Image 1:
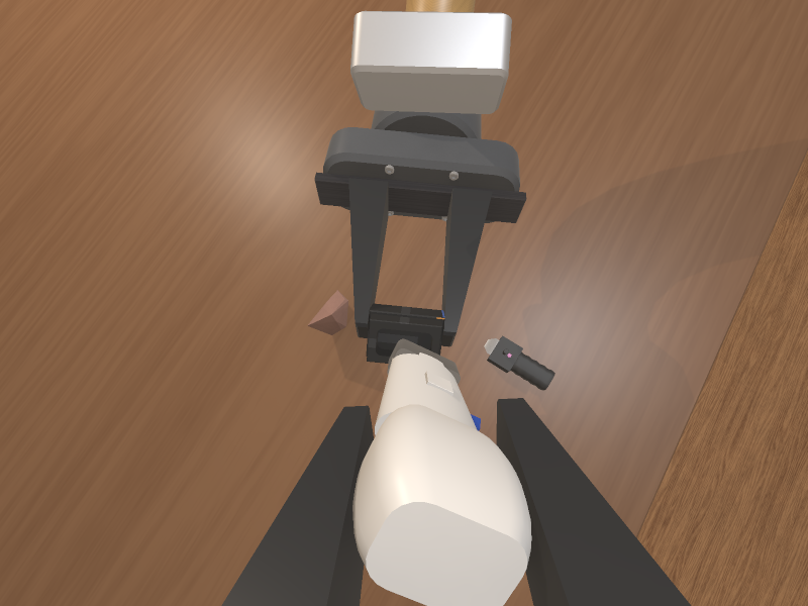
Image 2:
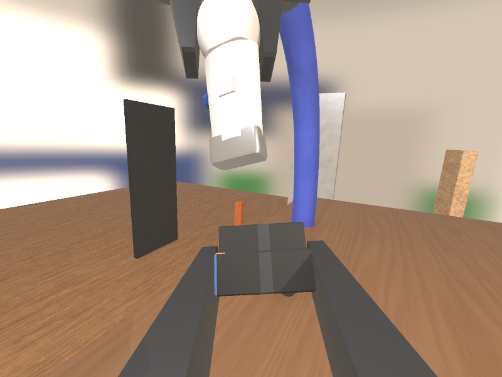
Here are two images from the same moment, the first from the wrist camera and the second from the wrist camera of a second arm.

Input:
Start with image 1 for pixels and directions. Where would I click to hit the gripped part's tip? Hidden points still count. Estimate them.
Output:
(422, 363)
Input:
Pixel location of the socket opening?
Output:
(403, 344)
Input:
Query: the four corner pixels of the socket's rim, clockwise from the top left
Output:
(377, 328), (433, 333), (430, 360), (374, 355)
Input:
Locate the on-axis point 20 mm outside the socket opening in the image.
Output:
(401, 361)
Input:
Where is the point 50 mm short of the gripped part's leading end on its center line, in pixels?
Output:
(431, 437)
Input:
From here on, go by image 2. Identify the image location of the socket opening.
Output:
(261, 227)
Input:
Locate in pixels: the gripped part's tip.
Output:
(239, 162)
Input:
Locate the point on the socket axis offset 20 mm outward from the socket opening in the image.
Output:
(258, 180)
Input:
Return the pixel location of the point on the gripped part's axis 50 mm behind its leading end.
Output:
(231, 63)
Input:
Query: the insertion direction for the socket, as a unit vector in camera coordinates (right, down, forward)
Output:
[0.05, 0.96, -0.26]
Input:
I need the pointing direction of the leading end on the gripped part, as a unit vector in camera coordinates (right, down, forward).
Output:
[0.09, 0.97, -0.24]
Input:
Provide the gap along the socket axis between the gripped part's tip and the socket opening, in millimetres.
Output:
28 mm
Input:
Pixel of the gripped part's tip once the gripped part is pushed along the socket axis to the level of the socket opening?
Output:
(241, 227)
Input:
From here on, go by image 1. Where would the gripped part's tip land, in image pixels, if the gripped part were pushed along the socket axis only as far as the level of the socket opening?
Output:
(422, 339)
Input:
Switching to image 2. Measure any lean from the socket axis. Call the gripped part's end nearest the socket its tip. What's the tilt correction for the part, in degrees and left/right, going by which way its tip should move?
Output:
2° left
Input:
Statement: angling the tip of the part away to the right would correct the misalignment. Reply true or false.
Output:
false
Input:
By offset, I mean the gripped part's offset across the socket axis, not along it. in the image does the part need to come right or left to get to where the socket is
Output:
right
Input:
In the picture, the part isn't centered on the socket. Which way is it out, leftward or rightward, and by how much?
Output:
Leftward, 8 mm
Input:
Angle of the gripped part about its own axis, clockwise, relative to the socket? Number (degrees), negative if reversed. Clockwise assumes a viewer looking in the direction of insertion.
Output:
21
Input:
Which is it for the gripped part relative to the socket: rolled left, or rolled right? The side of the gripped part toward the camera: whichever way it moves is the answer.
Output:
left
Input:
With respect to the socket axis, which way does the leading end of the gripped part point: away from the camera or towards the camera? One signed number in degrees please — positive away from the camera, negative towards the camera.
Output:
1
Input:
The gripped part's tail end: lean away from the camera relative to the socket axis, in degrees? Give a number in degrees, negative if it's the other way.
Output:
-1
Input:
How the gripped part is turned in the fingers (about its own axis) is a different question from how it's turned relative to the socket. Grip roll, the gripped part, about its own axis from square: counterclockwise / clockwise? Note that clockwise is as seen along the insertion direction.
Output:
clockwise
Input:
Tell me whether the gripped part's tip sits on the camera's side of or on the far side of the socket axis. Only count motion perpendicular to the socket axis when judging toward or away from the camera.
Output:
camera's side
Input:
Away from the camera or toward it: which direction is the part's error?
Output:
Toward the camera.
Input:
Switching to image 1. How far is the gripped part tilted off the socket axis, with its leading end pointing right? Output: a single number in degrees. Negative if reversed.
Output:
-2
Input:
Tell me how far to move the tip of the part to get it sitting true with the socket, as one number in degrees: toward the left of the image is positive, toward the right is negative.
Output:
-2°
